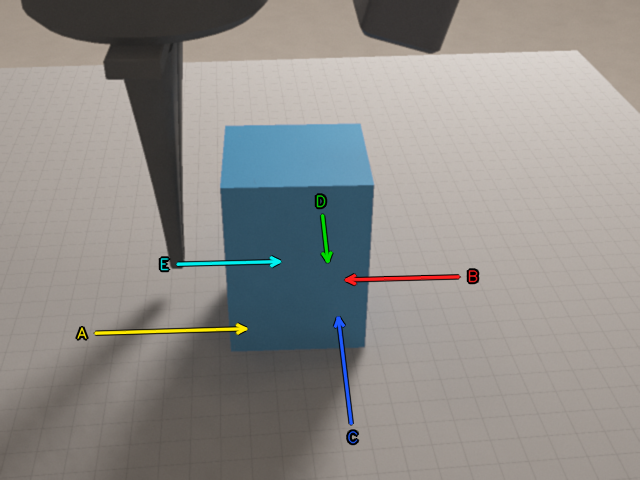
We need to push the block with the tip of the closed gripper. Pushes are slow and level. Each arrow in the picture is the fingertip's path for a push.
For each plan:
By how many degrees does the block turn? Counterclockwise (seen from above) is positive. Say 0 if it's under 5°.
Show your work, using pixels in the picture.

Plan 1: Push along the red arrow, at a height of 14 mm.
Center of mass: (295, 237)
Path: (458, 276) to (346, 279)
The line of the push goes through the center of mass.
That leaves almost no lever to turn it.
Answer: 0
